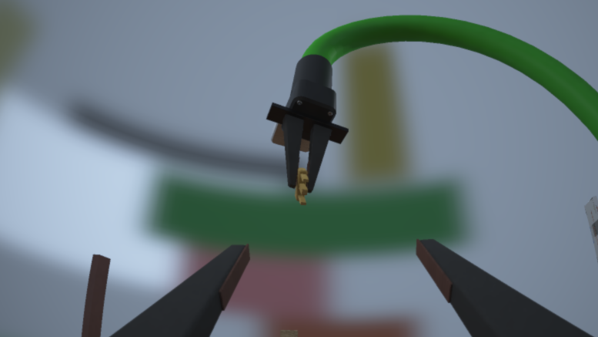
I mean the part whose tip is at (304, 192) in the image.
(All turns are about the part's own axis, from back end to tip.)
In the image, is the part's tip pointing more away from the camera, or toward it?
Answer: toward
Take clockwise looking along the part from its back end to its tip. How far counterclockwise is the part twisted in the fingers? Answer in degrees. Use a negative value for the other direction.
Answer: -12
